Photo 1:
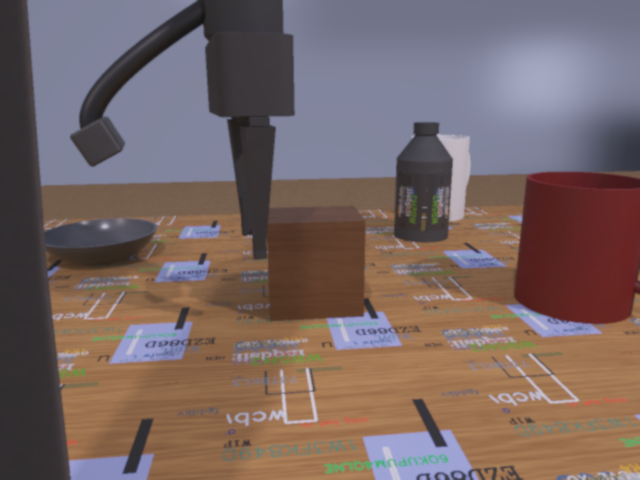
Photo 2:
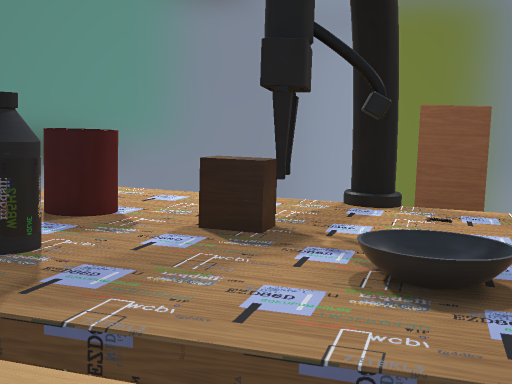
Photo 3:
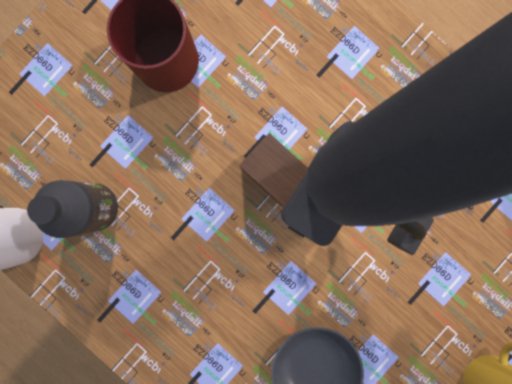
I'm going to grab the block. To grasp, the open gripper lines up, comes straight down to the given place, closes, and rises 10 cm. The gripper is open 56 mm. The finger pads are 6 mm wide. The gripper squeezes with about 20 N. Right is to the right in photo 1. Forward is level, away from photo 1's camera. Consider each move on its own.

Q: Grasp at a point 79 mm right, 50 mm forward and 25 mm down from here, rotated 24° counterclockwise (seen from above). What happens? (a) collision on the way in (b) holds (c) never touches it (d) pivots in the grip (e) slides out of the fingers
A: e

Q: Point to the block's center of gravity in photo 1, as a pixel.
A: (313, 260)

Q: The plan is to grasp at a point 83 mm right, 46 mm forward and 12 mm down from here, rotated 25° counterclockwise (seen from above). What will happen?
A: It slips out as the fingers close.

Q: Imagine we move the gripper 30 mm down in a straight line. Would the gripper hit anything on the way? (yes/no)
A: no
